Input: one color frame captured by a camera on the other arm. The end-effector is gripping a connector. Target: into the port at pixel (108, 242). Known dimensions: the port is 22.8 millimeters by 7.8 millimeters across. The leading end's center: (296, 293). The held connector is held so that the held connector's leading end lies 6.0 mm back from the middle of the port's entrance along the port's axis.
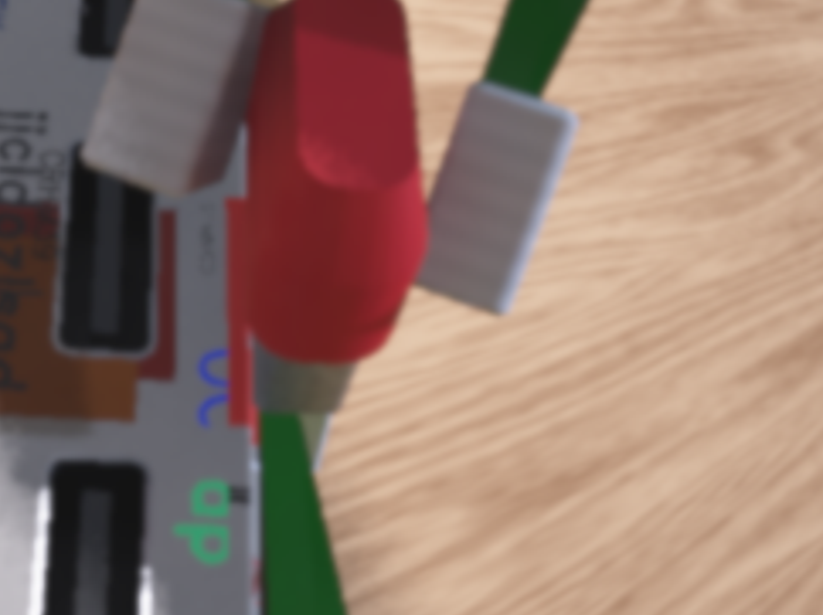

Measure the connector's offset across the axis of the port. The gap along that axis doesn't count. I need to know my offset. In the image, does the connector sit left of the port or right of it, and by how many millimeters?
Right of it, 16.3 mm
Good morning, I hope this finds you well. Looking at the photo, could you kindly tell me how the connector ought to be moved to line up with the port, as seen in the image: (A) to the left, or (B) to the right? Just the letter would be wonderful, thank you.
A
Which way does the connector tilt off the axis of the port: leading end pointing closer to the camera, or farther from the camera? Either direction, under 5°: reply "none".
none
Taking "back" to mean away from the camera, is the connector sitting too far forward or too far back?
too far forward
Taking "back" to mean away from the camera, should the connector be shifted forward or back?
back
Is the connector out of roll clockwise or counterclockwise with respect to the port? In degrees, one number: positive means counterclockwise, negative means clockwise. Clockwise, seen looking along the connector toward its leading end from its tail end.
-1
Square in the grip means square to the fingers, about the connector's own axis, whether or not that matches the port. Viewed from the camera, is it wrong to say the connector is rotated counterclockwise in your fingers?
No
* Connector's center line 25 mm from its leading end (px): (347, 109)
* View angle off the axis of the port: 35°
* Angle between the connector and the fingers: 48°
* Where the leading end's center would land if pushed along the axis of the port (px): (286, 332)
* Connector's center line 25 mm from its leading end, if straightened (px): (343, 94)
